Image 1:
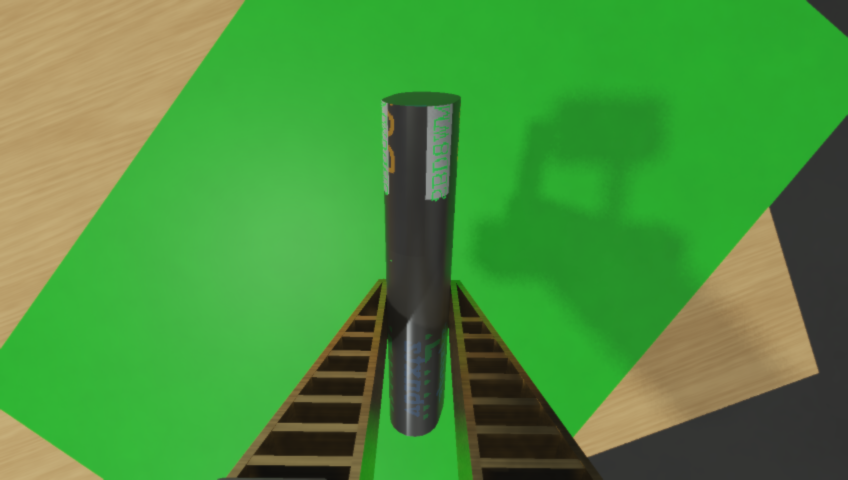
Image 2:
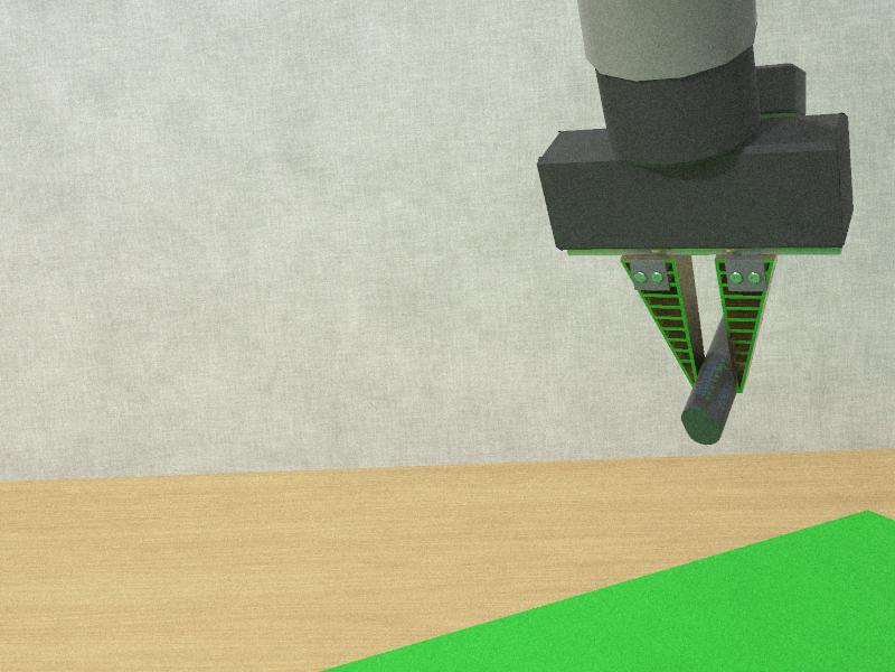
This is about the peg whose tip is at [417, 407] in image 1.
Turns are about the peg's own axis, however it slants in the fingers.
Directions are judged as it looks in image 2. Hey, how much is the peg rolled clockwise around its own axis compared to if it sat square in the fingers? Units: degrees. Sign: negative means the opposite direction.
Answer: -17
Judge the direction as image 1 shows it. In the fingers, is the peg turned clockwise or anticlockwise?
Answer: Clockwise
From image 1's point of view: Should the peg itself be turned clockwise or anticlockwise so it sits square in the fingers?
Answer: Anticlockwise
